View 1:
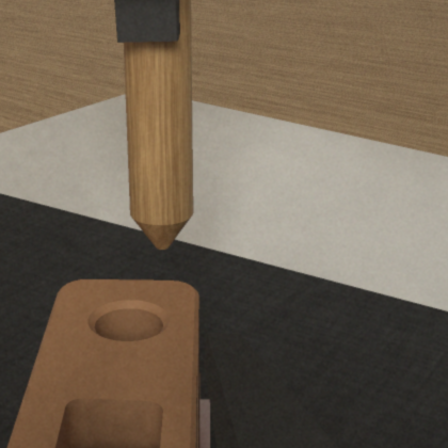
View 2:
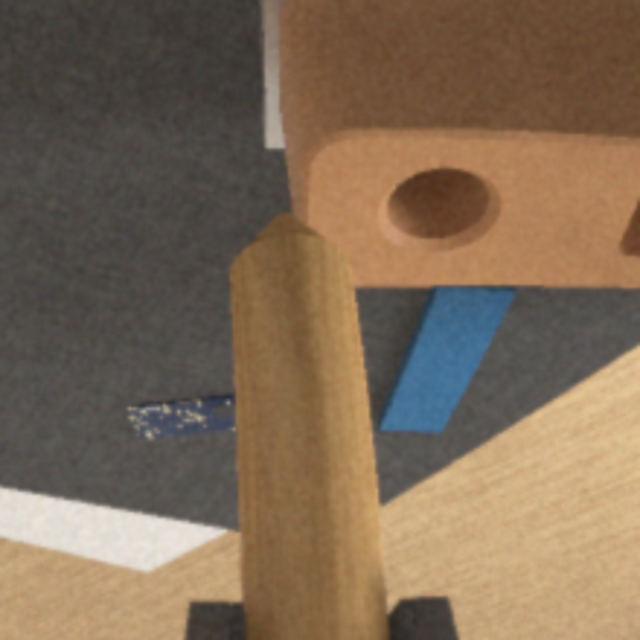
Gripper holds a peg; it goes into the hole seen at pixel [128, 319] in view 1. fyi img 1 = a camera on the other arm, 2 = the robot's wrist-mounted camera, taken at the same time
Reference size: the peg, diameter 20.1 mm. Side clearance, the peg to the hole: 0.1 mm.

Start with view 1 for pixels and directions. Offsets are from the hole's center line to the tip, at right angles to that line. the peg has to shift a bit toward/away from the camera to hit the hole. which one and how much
toward, 29.9 mm
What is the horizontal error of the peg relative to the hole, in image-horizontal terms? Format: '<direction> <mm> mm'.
right 11.2 mm
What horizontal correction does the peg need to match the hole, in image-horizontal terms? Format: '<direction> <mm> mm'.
left 11.2 mm
